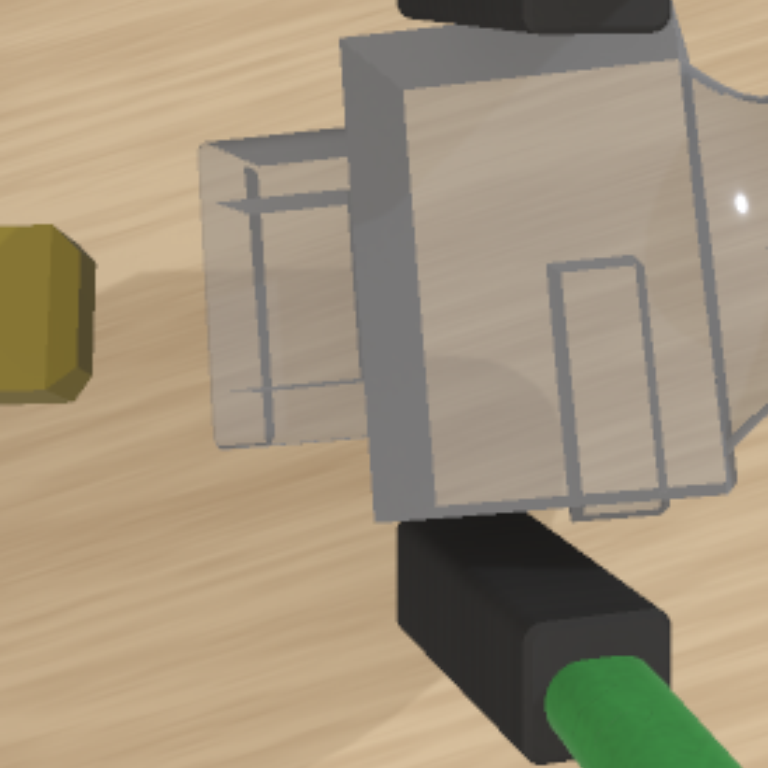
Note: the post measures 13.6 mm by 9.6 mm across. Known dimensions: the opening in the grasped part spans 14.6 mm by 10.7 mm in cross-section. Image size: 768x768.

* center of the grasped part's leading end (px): (237, 299)
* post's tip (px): (86, 313)
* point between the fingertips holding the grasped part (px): (459, 262)
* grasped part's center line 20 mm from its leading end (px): (480, 275)
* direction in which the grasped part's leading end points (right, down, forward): [-0.98, 0.12, 0.14]
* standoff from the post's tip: 13.9 mm
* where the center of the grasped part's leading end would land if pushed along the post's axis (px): (68, 305)
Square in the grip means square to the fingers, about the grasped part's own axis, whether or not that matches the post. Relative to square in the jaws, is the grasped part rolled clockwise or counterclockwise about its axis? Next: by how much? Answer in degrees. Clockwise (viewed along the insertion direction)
13° clockwise
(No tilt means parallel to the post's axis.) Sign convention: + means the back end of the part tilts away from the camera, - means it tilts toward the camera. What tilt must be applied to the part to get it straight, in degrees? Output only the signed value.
+5
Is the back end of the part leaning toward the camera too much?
Yes
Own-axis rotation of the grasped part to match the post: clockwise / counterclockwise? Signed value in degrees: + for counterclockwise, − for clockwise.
-6
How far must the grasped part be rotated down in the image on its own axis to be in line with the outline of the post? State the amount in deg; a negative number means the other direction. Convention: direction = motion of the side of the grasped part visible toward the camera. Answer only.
-6
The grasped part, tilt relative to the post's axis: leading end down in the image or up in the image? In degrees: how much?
3° down
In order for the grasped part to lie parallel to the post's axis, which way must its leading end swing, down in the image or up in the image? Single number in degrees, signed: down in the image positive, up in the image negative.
-3
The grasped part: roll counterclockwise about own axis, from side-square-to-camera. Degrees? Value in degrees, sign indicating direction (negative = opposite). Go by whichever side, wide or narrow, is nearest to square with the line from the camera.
-4
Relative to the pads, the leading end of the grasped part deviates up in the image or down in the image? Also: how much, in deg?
7° down
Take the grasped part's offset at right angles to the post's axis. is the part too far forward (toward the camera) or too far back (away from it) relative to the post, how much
too far forward, 6.1 mm
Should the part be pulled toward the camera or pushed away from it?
pushed
